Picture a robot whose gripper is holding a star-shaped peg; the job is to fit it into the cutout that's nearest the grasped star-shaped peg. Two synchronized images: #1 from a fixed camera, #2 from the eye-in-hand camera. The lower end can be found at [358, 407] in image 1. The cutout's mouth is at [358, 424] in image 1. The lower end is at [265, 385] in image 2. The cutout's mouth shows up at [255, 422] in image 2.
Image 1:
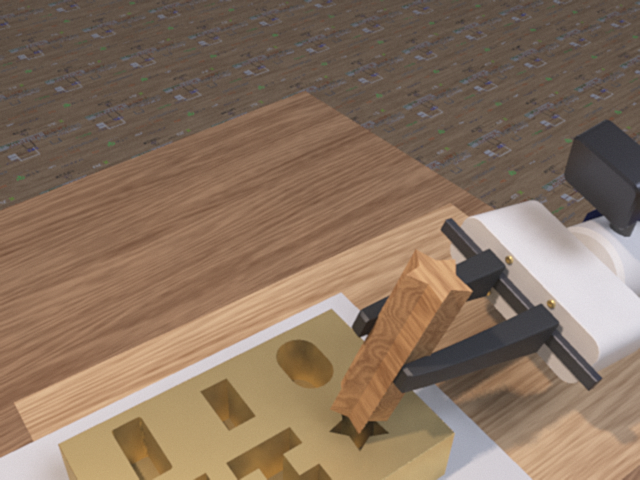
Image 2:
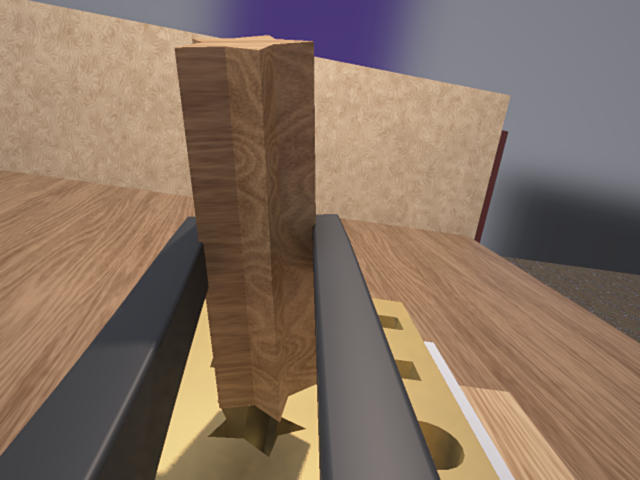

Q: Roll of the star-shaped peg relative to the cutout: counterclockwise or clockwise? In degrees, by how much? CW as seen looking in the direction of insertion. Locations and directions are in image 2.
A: 0 degrees
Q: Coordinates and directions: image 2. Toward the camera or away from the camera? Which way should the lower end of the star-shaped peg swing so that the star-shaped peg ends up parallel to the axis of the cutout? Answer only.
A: toward
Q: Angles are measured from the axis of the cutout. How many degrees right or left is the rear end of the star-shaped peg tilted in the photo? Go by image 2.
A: 10° left.
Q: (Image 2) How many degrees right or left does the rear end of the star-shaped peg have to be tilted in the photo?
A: 10° right.
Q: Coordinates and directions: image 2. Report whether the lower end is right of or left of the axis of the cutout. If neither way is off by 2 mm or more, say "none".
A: none
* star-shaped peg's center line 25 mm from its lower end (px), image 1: [375, 379]
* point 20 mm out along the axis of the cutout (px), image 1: [361, 401]
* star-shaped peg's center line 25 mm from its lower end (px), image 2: [261, 320]
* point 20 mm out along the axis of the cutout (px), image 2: [264, 367]
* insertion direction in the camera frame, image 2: [-0.17, 0.96, 0.24]
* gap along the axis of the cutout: 13.6 mm
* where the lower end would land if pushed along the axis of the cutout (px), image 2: [259, 422]
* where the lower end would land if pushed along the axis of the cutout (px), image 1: [356, 422]
